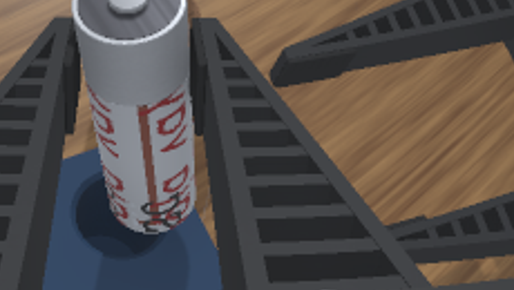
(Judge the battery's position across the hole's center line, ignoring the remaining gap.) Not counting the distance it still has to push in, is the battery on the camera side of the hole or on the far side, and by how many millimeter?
On the far side, 4 mm.

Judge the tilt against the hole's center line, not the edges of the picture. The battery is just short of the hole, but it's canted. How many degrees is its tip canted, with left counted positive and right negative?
-14°

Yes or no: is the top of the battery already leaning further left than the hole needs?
yes

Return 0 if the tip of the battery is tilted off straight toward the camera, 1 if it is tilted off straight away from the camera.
0

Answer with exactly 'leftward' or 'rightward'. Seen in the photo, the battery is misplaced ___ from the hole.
rightward
